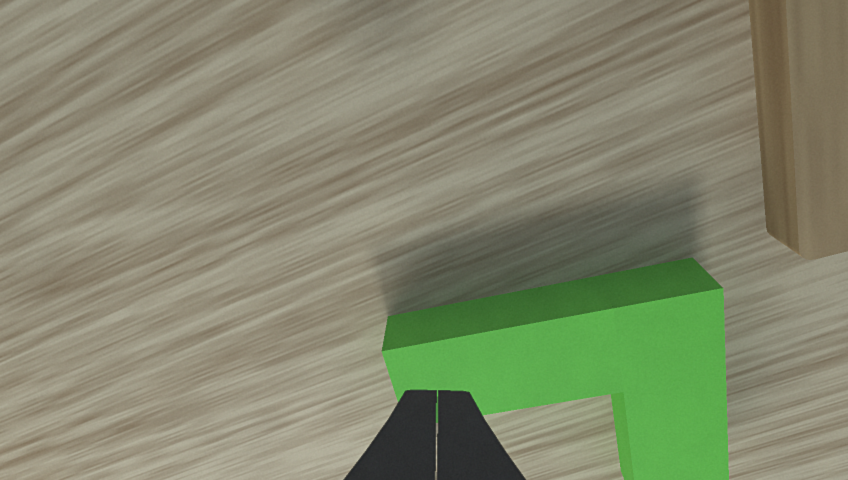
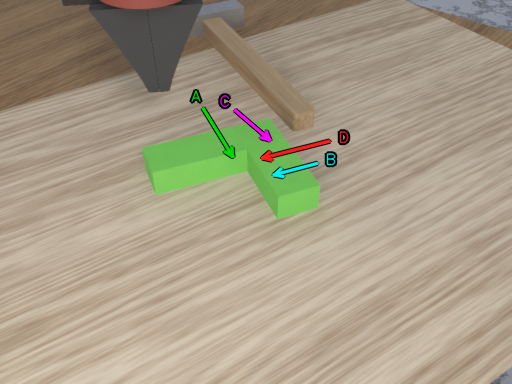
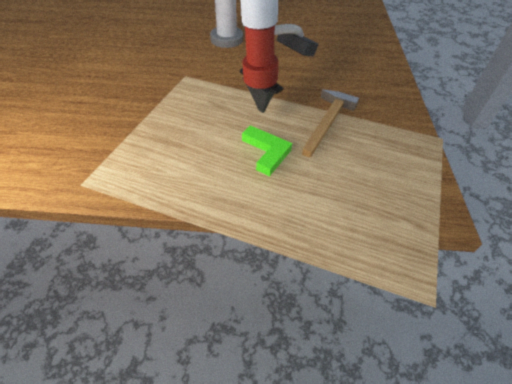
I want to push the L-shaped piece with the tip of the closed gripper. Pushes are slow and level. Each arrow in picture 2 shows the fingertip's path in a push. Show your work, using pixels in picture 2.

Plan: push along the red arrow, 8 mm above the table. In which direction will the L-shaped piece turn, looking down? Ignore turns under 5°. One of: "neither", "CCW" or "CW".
Center of mass: (238, 162)
Path: (329, 141) to (262, 158)
The line of the push goes through the center of mass.
That leaves almost no lever to turn it.
Answer: neither
